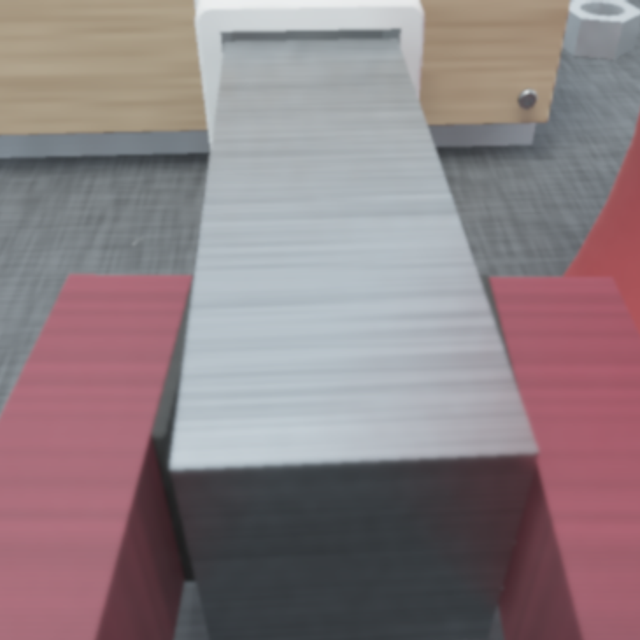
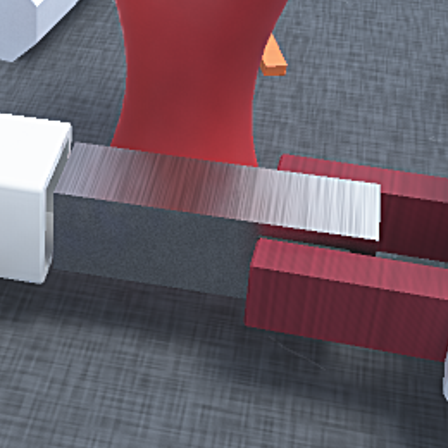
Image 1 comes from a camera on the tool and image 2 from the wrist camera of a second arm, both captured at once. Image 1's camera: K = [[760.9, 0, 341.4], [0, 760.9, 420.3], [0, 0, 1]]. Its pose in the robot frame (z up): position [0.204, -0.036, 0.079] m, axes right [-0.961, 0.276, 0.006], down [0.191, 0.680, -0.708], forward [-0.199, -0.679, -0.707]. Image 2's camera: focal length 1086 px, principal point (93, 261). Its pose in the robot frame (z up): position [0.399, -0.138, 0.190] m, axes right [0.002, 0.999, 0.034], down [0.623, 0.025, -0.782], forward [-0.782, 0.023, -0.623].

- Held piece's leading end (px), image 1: (313, 125)
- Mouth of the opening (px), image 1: (313, 119)
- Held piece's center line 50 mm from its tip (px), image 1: (333, 348)
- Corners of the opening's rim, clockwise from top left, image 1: (220, 31), (401, 28), (391, 193), (236, 198)
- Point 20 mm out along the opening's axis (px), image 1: (319, 187)
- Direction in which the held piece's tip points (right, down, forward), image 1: [-0.07, -0.70, 0.71]
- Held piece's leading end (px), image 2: (64, 204)
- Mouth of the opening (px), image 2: (56, 203)
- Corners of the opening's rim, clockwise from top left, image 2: (68, 137), (67, 214), (44, 270), (45, 190)
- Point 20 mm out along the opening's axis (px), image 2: (136, 215)
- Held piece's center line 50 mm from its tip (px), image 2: (265, 234)
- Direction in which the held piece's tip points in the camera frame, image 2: [-0.98, -0.15, 0.15]
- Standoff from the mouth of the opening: 1.9 mm
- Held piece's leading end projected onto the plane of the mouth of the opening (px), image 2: (56, 203)
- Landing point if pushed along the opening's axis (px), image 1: (312, 119)

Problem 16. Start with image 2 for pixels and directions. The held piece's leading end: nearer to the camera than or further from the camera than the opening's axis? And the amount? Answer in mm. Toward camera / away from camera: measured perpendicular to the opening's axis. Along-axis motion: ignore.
0.0 mm

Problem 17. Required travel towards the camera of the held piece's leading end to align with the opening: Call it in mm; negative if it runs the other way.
0.0

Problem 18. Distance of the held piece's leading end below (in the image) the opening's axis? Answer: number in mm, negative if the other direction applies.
+0.1

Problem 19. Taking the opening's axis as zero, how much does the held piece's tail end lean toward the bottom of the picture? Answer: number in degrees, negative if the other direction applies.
0

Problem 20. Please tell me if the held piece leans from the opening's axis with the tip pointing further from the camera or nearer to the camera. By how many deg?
0 degrees

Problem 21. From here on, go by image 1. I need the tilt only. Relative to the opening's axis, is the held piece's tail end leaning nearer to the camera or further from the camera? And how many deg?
0 degrees

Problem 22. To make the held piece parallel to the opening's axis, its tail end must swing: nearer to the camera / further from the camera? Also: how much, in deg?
0 degrees
